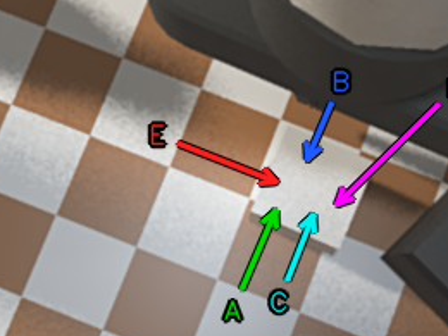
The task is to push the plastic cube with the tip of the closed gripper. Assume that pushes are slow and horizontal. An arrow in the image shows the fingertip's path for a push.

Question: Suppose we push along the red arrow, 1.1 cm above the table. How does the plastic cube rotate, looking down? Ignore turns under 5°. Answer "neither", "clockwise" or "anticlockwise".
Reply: neither
